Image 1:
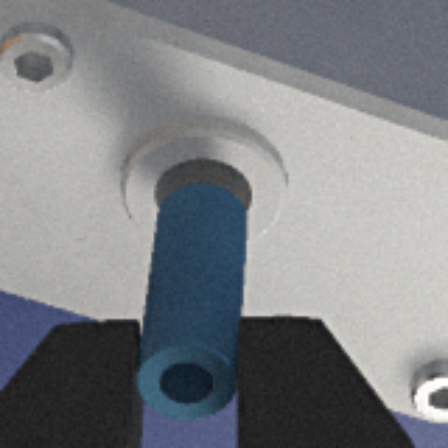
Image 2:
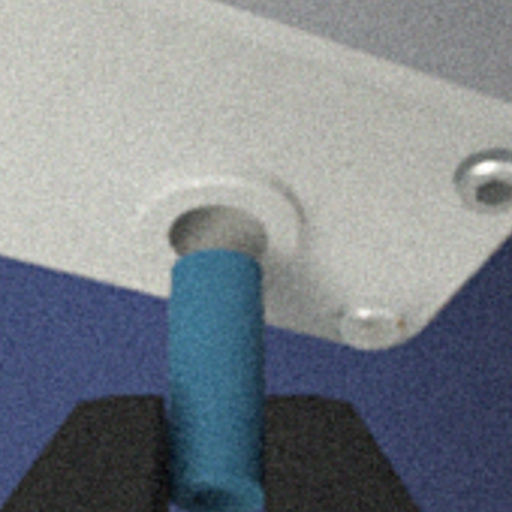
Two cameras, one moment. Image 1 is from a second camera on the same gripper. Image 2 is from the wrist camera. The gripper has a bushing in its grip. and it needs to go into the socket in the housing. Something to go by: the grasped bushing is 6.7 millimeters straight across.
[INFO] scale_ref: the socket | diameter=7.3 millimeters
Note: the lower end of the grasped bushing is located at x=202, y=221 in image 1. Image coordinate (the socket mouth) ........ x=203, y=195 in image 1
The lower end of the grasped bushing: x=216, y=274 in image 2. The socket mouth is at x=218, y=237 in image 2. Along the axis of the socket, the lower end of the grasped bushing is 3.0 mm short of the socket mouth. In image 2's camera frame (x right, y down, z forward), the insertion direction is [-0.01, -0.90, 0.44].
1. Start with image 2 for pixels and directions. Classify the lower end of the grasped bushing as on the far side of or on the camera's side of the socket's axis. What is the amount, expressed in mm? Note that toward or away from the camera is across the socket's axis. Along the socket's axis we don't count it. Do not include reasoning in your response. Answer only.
Far side, 0.3 mm

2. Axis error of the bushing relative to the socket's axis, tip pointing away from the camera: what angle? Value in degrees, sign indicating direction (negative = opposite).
-5

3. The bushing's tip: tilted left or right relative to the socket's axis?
Left

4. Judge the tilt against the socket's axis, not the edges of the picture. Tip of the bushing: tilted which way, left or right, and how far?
2° to the left

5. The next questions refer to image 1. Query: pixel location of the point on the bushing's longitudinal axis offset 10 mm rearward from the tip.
x=193, y=309

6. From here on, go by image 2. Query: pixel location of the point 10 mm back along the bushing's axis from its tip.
x=217, y=400

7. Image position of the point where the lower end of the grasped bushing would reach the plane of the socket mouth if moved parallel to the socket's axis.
x=217, y=239

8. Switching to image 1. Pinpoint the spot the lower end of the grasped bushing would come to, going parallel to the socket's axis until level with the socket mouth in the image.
x=204, y=193

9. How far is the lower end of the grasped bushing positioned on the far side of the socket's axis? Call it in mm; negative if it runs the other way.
-0.3

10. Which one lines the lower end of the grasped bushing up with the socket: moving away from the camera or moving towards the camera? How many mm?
Away, 0.3 mm
